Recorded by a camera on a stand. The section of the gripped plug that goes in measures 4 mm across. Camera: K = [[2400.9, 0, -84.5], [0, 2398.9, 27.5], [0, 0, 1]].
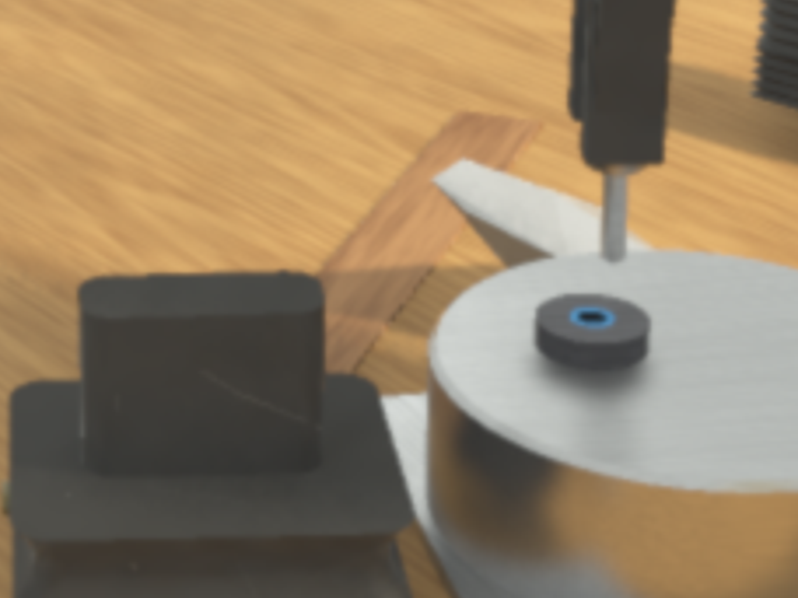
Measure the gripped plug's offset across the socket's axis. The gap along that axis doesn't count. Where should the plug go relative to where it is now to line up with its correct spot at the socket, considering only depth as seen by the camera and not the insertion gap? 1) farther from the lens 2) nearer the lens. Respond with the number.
2

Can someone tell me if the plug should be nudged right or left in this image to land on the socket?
It should be nudged left.

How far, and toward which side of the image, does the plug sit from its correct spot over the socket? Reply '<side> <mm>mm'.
right 3mm

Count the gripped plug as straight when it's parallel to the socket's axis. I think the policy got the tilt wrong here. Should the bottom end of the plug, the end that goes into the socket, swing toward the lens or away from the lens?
toward

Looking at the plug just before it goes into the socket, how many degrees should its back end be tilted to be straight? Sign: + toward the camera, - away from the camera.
-7°

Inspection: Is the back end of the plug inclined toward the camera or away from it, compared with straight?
The back end is inclined 7° toward the camera.
